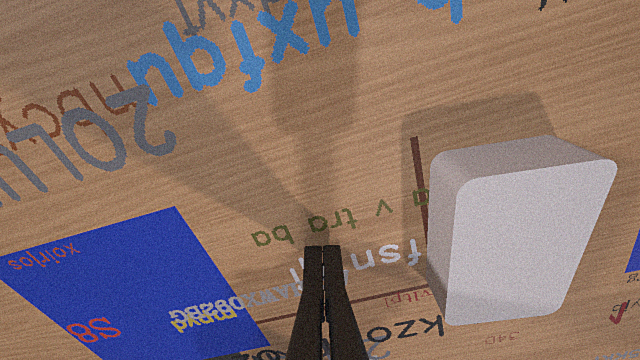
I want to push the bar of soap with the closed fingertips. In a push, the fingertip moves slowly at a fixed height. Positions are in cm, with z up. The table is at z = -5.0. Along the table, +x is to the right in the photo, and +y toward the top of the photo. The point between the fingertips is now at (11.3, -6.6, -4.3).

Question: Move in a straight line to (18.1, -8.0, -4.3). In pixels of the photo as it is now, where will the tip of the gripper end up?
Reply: (452, 273)

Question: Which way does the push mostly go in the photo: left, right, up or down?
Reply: right

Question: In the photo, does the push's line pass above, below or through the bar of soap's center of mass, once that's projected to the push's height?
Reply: Below it

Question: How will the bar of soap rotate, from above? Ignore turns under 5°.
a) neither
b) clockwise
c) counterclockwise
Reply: c
